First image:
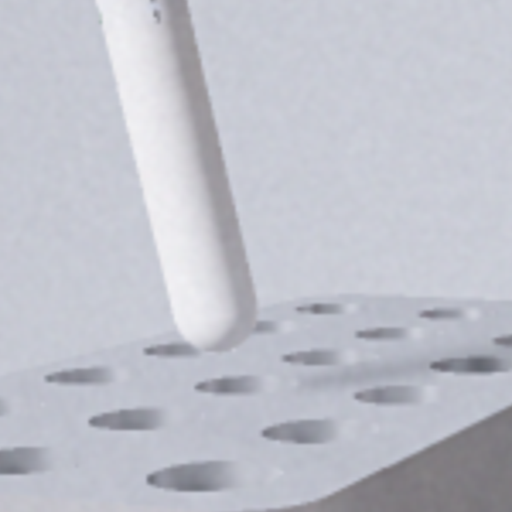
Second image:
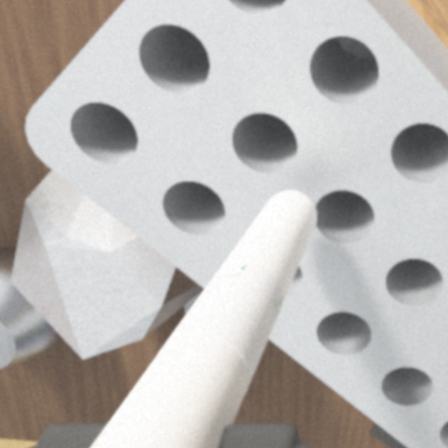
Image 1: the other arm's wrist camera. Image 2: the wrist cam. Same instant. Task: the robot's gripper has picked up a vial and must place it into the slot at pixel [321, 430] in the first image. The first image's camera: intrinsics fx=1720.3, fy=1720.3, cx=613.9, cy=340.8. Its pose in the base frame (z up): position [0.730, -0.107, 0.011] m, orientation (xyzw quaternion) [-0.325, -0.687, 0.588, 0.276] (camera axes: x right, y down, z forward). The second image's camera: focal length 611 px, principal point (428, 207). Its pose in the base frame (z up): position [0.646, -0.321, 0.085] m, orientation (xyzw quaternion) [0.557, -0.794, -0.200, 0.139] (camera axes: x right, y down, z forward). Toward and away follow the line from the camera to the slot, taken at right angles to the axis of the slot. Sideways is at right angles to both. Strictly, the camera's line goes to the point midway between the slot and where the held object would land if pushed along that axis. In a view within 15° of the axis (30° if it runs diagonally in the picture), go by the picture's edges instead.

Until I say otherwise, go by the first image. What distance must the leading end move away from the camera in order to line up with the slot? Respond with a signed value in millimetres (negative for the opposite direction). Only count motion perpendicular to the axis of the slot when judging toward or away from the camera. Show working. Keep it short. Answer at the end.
The first image: leading end at (225, 350), slot at (321, 430)
The second image: leading end at (295, 209), slot at (194, 208)
Let g be the gap along the axis, d the offset away from the first image's camera, and s the offset to the right in the first image
s ≈ -10.6 mm
In the first image it looks 10.3 mm out along the axis: 0.98 g + 0.2 d + 0.01 s = 10.3
In the second image it looks 15.9 mm across the axis (right is positive): 0.94 d + 0.34 s = 15.9
Solving: g = 6.4 mm, d = 20.7 mm
So: -20.7
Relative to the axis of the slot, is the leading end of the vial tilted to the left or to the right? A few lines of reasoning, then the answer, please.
Leading end at (225, 350)
30 mm back along its center line: (167, 107)
If it were straight, that would be at (216, 102)
The difference has a component of 48.7 px to the left
At about 8.63 px/mm, that's 48.7 / 8.63 = 5.6 mm
Its rear end leans asin(5.6 / 30) = 11° that way, so its leading end points to the right
So: right
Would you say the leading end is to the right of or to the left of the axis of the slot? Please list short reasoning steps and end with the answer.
Leading end at (225, 350), slot at (321, 430)
Gap along the axis ≈ 6.2 mm
Pushed straight in, it lands at (227, 400)
Its miss has a component of 92.1 px to the left
Scale that way ≈ 8.67 px/mm
Offset = 92.1 / 8.67 = 10.6 mm
So: left
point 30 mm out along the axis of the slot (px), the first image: (313, 162)
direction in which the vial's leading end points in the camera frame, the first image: [0.18, 0.96, 0.21]
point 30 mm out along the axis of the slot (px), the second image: (134, 292)
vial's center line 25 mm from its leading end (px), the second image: (269, 255)
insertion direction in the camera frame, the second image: [0.00, -0.47, 0.88]
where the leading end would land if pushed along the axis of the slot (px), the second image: (300, 195)
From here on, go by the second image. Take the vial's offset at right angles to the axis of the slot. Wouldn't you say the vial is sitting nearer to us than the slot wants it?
Yes
